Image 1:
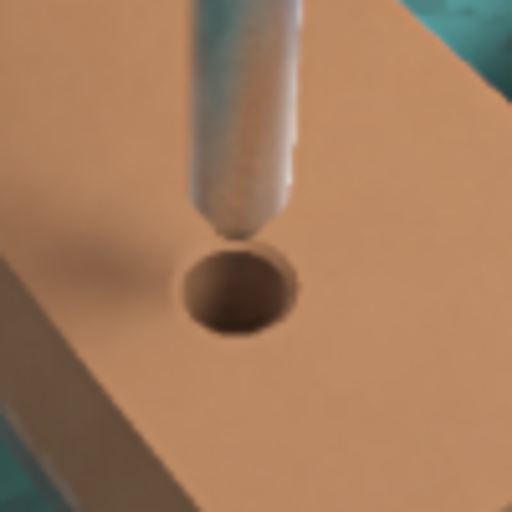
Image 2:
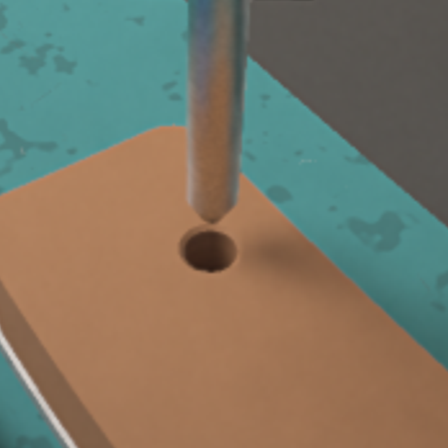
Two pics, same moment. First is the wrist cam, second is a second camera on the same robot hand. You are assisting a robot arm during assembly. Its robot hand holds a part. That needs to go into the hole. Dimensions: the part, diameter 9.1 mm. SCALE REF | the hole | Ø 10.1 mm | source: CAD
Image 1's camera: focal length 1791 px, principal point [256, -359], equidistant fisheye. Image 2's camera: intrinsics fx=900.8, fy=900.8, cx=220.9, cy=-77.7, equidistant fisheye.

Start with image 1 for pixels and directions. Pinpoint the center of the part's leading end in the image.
[236, 224]
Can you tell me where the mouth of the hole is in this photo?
[234, 286]
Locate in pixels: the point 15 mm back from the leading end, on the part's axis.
[240, 117]
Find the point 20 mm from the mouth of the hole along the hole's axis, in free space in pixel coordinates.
[239, 153]
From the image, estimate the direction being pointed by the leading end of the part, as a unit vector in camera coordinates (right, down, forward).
[-0.03, 0.83, 0.56]
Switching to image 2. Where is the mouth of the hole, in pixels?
[210, 248]
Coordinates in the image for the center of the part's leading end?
[211, 215]
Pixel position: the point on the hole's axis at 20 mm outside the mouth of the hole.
[213, 177]
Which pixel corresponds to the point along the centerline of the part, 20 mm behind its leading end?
[214, 137]
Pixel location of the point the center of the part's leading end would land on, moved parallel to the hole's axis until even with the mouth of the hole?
[210, 248]
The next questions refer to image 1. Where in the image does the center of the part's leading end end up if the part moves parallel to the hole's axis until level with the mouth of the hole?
[234, 286]
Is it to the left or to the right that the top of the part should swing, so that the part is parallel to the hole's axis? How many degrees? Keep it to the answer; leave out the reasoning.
0 degrees
